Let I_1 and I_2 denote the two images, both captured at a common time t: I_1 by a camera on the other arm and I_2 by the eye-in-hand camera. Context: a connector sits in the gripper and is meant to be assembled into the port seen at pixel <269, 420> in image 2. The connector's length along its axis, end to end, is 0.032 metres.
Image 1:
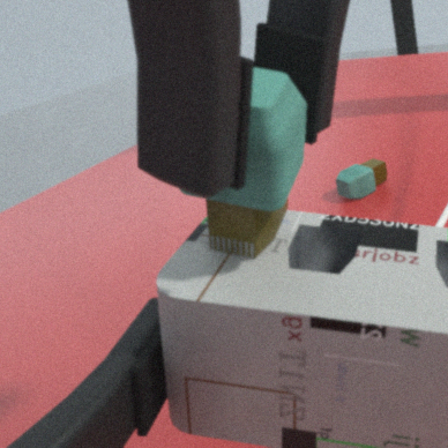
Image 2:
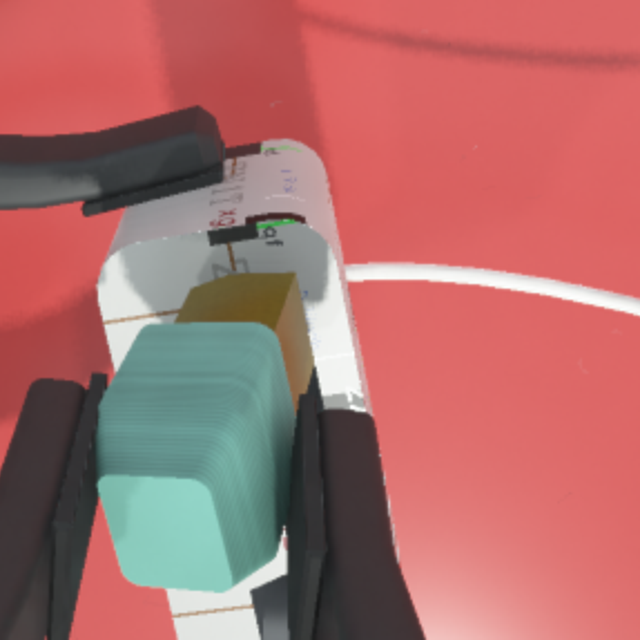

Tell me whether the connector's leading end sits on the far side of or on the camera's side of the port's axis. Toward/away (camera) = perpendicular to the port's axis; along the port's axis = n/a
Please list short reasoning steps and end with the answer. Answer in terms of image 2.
Image 2: tip at (251, 316), port at (269, 420)
Image 1: tip at (246, 227), port at (323, 248)
Let g be the gap along the axis, d the offset away from image 2's camera, and s the offset to the right in image 2
s ≈ -2.7 mm
In image 2 it looks -11.4 mm out along the axis: 0.56 g + 0.83 d + 0.01 s = -11.4
In image 1 it looks 4.0 mm out along the axis: 0.83 g - 0.24 d + 0.51 s = 4.0
Solving: g = 2.1 mm, d = -15.1 mm
Answer: camera's side
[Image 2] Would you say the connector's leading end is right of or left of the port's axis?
left
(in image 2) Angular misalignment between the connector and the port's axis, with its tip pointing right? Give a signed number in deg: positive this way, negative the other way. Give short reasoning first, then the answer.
Tip at (251, 316)
30 mm back along its center line: (173, 512)
If it were straight, that would be at (240, 483)
The difference has a component of 67.4 px left
At about 10.73 px/mm, that's 67.4 / 10.73 = 6.3 mm
Its rear end leans asin(6.3 / 30) = 12° that way, so its tip points right
Answer: 12
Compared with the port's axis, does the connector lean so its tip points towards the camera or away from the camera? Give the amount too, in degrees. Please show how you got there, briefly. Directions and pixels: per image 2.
Tip at (251, 316)
30 mm back along its center line: (173, 512)
If it were straight, that would be at (240, 483)
The difference has a component of 42.1 px away from the camera
At about 9.66 px/mm, that's 42.1 / 9.66 = 4.4 mm
Its rear end leans asin(4.4 / 30) = 8° that way, so its tip points towards the camera
Answer: towards, 8 degrees
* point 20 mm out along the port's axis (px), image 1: (325, 151)
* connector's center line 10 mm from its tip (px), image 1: (245, 188)
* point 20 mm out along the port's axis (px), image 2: (266, 536)
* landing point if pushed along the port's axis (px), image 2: (252, 307)
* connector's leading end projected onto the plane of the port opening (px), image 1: (246, 236)
